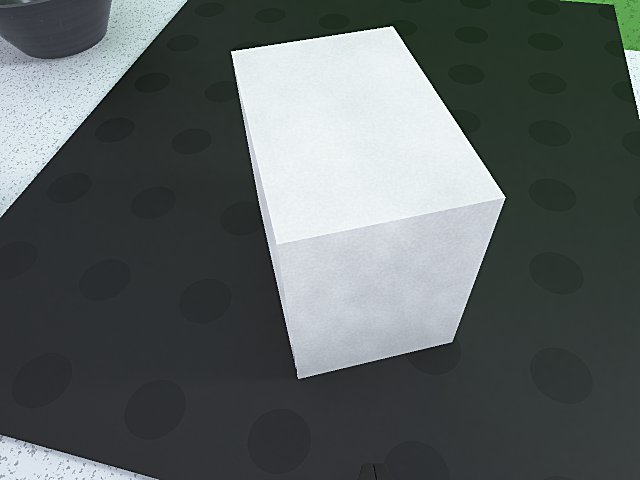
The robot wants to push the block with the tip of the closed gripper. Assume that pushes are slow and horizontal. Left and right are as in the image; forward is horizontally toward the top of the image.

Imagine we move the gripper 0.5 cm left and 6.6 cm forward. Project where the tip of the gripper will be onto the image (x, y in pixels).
[348, 280]

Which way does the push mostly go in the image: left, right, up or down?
up

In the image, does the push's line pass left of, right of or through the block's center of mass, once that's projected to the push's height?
Through it

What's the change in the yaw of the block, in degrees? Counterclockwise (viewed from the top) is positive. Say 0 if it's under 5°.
0

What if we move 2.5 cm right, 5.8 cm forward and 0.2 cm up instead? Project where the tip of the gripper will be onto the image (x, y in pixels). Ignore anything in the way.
[432, 296]

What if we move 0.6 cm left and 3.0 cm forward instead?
[348, 372]
